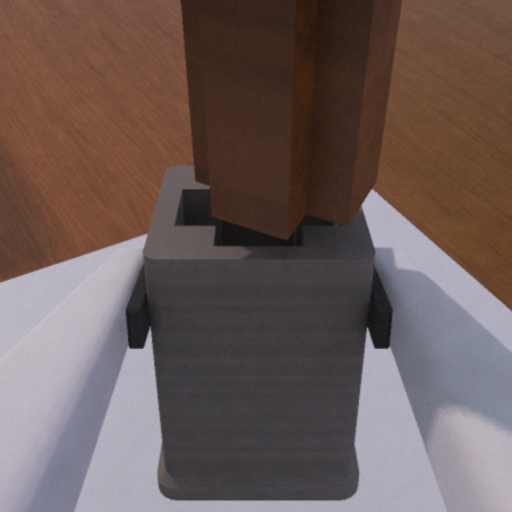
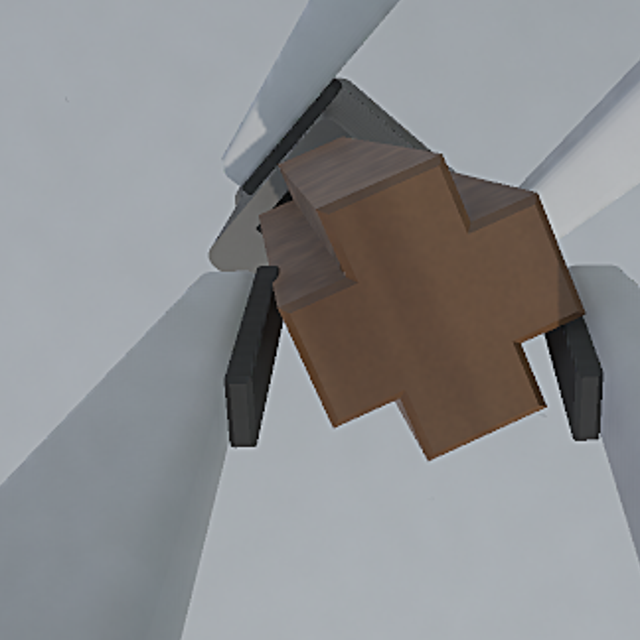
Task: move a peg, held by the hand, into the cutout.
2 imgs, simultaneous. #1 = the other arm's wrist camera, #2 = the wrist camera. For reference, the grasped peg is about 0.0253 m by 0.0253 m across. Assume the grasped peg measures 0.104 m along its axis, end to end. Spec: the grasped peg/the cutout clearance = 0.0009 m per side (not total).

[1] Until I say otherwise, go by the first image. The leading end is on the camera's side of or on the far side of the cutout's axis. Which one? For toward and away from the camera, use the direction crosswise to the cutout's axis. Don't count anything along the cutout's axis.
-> Camera's side

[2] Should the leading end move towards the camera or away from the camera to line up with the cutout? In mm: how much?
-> Away, 5.9 mm

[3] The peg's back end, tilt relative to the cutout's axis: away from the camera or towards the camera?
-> Towards

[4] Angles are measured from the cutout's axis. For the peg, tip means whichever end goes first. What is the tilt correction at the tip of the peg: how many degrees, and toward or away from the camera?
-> 11° toward the camera

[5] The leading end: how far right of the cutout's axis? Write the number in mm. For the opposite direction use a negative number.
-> 4.3

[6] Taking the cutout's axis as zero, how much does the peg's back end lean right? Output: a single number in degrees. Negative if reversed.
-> 0

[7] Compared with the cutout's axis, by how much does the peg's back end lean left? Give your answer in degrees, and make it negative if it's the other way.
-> 0

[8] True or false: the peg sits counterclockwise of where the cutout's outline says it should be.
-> False.

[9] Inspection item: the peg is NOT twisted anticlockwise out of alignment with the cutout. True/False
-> True

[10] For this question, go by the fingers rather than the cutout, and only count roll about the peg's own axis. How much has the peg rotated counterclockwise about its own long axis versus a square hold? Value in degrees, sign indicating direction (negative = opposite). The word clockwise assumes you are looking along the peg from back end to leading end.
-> 22
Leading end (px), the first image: [285, 185]
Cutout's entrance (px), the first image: [258, 206]
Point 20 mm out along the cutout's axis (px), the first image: [259, 88]
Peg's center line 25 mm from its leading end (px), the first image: [290, 28]
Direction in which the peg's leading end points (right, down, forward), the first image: [0.01, 0.73, 0.68]
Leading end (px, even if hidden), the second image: [339, 217]
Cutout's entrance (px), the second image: [337, 247]
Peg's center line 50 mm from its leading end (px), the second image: [370, 247]
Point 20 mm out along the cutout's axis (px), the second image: [331, 278]
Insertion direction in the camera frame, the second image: [-0.02, -0.31, 0.95]
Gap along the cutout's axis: 6.6 mm
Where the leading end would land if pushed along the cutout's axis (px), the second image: [340, 209]
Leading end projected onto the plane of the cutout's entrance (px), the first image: [284, 223]
